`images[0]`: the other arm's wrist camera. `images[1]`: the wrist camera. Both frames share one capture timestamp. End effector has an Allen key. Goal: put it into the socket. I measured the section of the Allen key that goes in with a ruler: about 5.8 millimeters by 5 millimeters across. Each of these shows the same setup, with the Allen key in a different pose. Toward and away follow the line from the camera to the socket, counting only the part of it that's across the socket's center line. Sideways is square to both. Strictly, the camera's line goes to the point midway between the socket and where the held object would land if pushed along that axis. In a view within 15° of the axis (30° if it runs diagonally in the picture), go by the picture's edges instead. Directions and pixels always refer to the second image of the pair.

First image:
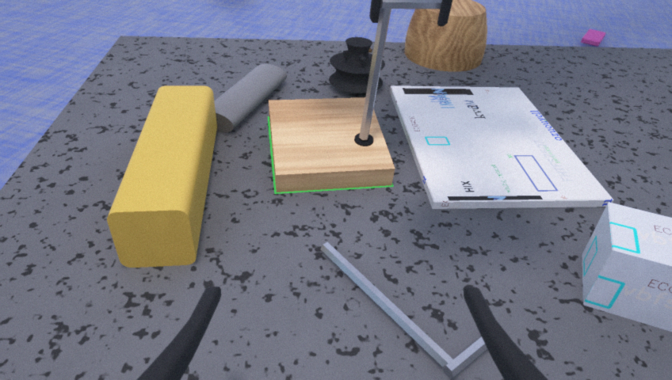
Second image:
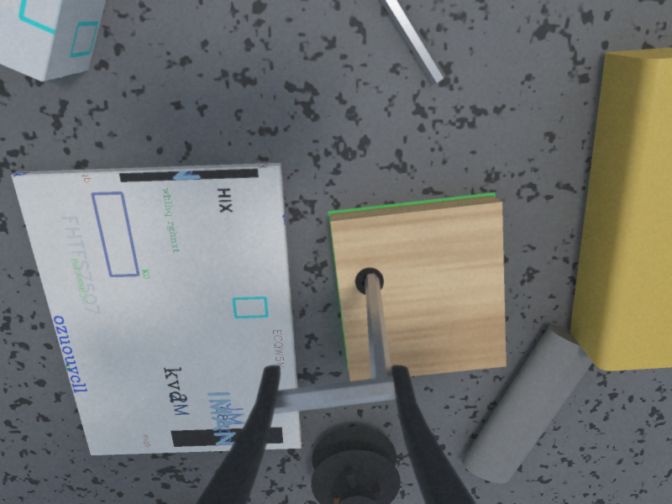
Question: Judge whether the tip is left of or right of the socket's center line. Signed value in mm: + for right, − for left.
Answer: +1.1
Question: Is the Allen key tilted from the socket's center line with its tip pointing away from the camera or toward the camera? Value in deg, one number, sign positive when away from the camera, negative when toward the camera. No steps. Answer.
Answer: +1
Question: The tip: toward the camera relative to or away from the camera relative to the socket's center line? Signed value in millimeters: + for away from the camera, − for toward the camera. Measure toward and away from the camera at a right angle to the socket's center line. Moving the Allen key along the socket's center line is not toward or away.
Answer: -1.9
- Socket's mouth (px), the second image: (369, 282)
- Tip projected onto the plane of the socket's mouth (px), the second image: (371, 277)

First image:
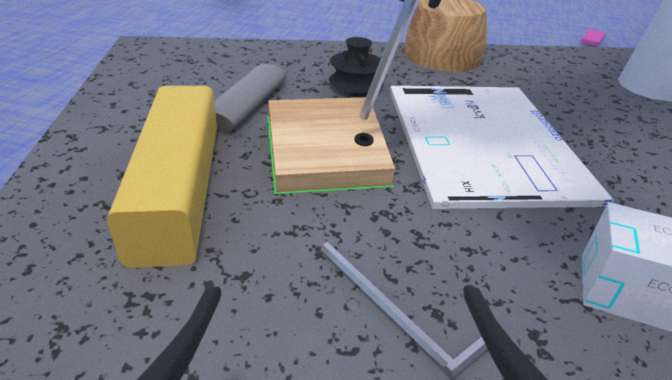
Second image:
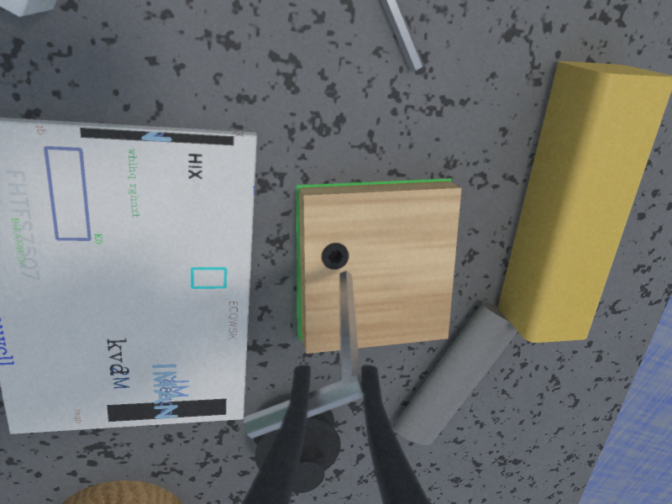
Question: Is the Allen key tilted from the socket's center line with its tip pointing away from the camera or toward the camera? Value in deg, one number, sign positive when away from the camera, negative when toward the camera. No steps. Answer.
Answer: +8
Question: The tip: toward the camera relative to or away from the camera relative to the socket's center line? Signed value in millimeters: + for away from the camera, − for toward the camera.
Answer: +4.0
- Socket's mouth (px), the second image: (335, 257)
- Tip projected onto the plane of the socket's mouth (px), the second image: (338, 265)

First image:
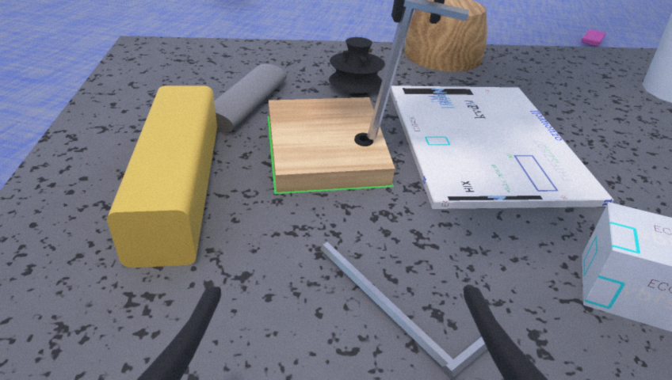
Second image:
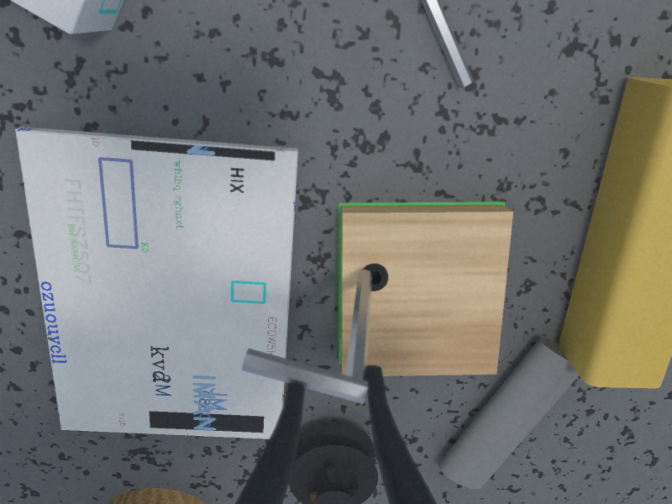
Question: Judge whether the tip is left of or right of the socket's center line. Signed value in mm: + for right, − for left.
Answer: -3.3
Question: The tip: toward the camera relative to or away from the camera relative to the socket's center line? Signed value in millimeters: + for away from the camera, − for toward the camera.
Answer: -2.9
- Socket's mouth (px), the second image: (374, 278)
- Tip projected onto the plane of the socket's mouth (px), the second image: (364, 273)

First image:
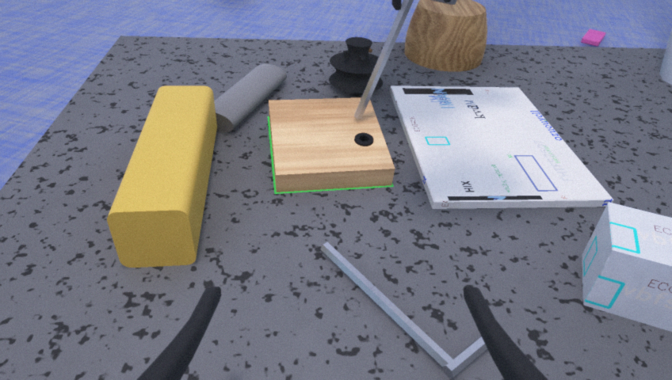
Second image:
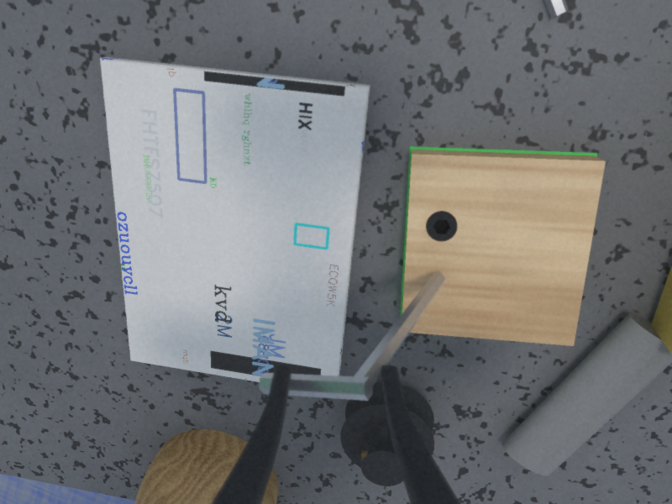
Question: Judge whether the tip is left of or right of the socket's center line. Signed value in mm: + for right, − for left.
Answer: -3.0
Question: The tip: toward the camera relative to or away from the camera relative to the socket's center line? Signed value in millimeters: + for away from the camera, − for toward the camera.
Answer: +20.2
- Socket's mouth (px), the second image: (441, 227)
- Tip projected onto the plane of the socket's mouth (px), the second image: (438, 277)
